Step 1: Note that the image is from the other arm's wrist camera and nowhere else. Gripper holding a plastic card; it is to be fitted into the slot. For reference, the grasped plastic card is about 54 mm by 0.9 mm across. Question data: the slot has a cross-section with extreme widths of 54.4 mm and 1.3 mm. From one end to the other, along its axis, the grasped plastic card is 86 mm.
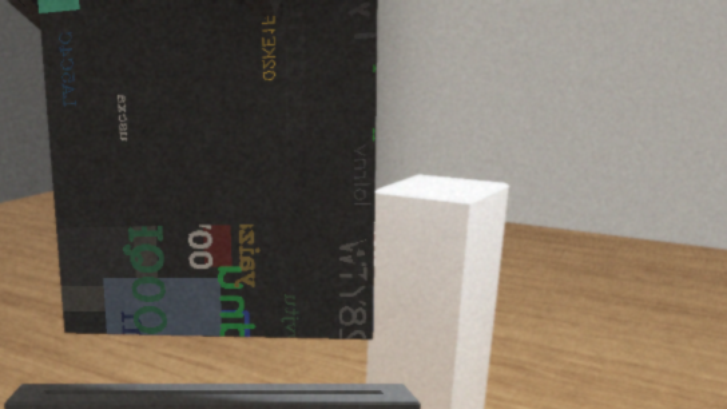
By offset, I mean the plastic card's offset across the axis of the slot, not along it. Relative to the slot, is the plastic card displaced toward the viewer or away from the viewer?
Away from the viewer
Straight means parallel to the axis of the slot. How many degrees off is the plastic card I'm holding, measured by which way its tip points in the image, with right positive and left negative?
2°
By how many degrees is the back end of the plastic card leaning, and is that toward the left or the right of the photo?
2°, toward the left.
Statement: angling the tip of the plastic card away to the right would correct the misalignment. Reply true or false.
false
